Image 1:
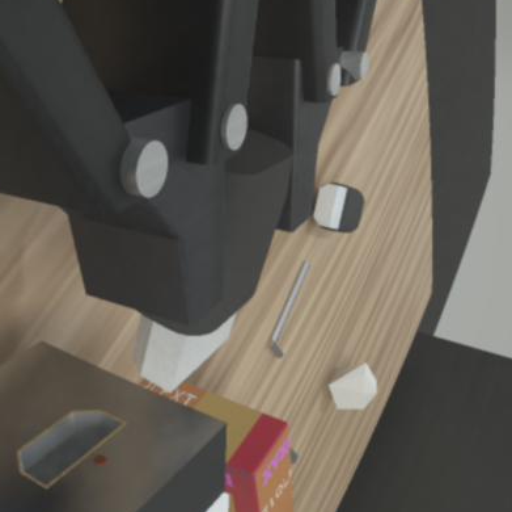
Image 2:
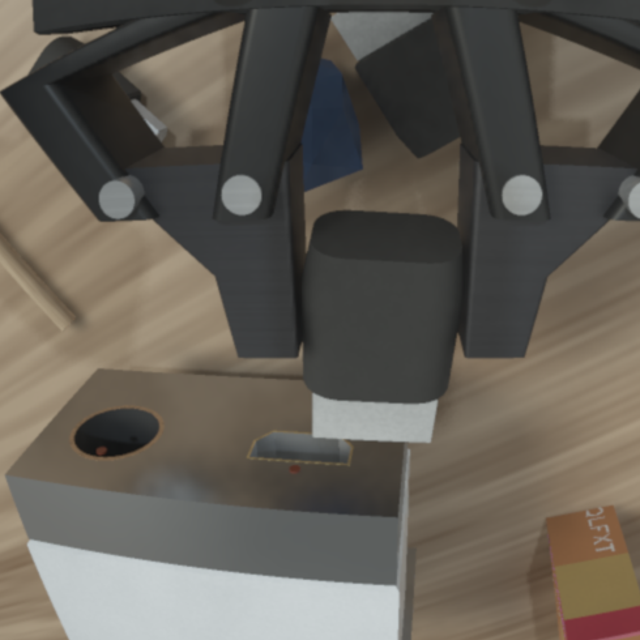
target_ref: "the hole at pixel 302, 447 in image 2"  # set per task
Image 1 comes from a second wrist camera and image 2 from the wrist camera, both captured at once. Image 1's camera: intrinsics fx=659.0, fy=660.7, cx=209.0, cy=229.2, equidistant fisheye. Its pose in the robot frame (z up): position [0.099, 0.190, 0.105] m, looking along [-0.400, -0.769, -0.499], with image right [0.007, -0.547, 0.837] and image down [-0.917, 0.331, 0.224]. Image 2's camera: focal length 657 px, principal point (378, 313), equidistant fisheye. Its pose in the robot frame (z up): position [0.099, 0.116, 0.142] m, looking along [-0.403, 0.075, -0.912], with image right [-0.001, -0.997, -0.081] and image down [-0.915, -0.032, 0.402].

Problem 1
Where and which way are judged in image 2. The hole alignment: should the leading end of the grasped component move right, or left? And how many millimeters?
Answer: Left, 12.0 mm

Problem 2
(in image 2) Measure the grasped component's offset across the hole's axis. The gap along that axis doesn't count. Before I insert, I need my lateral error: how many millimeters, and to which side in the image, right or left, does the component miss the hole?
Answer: 12.0 mm, right

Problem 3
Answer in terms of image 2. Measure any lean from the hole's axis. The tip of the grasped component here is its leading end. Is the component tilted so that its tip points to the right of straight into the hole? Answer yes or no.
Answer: no

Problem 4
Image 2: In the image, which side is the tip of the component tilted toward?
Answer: Left

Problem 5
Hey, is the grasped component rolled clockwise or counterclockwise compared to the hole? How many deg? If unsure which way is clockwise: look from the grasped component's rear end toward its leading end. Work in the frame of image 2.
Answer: Counterclockwise, 4.7°

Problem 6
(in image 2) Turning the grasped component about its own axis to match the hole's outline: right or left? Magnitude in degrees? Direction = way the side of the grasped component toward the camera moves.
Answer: Left, 4.7°

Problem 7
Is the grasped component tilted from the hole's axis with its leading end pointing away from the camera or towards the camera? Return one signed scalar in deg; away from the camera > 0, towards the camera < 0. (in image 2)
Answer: 13.6

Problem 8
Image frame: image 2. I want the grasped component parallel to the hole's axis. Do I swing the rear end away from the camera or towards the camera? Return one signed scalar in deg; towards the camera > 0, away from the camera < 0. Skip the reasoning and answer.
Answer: -13.6

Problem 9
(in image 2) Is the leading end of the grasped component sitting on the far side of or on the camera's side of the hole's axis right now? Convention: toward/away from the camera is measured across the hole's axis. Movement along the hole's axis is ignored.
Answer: Camera's side

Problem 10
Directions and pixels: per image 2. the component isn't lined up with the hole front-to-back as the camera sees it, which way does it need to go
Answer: back, away from the camera
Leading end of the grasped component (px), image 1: (177, 352)
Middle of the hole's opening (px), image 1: (66, 442)
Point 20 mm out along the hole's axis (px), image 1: (51, 336)
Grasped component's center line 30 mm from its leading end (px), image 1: (227, 170)
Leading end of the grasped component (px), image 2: (372, 421)
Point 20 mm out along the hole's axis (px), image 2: (295, 350)
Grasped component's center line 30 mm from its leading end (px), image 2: (384, 257)
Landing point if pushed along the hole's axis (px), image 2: (372, 491)
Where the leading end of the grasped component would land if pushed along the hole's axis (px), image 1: (178, 423)
